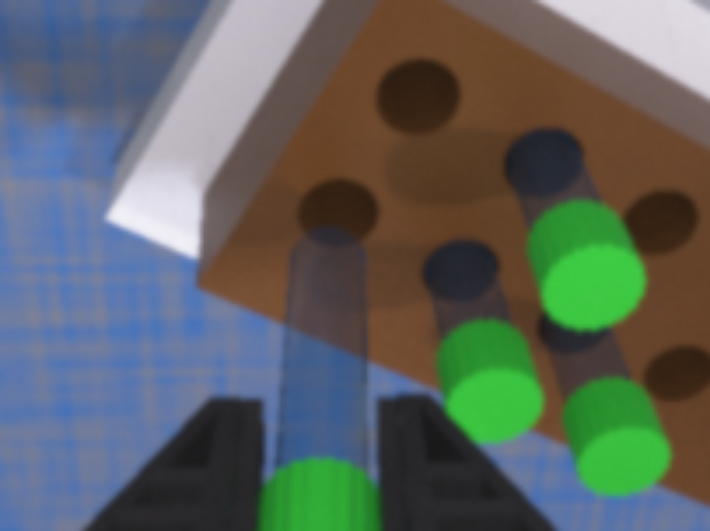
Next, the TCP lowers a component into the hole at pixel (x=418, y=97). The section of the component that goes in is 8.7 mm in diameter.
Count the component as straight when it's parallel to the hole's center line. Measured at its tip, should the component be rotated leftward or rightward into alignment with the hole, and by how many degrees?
Leftward, 4°

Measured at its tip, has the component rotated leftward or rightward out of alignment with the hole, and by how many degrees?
Rightward, 4°

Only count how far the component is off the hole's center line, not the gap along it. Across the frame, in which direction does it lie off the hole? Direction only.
left

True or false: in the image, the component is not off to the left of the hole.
False

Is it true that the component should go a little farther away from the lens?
No
